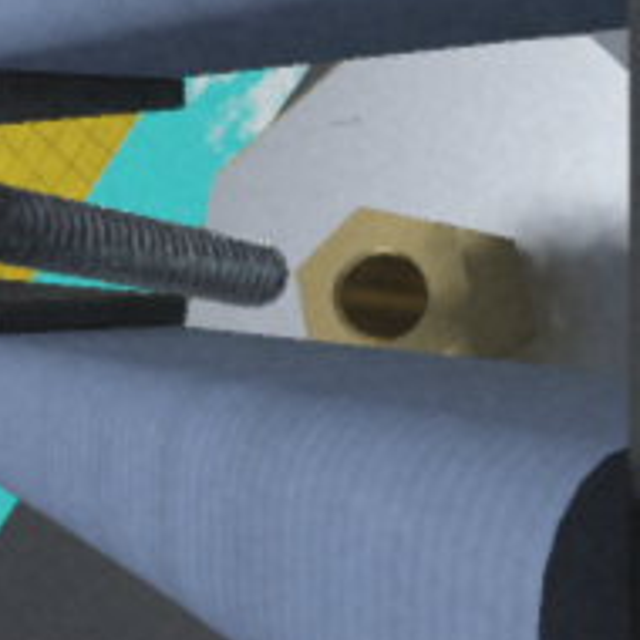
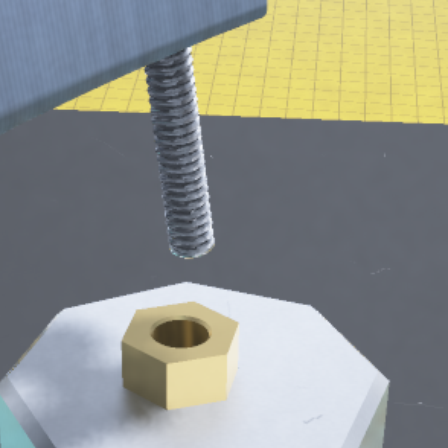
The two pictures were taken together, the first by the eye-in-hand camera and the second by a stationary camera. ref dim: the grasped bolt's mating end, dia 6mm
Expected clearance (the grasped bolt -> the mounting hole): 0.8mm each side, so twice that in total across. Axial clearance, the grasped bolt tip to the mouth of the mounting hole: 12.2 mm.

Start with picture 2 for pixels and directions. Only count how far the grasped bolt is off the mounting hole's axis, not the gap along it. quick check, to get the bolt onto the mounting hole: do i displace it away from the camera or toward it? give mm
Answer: toward the camera, 1 mm
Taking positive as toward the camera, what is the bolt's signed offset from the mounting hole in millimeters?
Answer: -1 mm
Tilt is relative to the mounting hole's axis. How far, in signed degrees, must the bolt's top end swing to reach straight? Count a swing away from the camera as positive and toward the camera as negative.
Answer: +4°
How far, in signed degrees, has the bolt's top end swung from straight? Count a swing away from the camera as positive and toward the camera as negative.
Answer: -4°
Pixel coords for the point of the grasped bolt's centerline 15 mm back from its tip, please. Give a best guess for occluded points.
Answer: (178, 141)
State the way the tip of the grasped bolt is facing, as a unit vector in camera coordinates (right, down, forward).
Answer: [0.08, 0.72, 0.69]
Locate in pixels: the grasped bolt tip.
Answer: (192, 246)
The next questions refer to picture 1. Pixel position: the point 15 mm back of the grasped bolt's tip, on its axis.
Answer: (138, 251)
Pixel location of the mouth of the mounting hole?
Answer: (378, 295)
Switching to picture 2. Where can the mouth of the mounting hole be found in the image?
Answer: (180, 331)
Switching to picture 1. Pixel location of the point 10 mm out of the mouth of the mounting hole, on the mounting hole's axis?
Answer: (293, 280)
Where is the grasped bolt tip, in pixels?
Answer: (255, 275)
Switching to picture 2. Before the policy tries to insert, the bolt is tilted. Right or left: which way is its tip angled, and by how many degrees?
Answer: Right, 7 degrees
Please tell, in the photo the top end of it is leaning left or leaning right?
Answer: left
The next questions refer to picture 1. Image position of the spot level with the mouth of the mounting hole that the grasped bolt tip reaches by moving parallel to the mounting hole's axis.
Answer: (360, 293)
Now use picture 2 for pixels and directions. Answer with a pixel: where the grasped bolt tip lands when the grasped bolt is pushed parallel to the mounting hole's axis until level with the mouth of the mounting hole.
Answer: (191, 328)
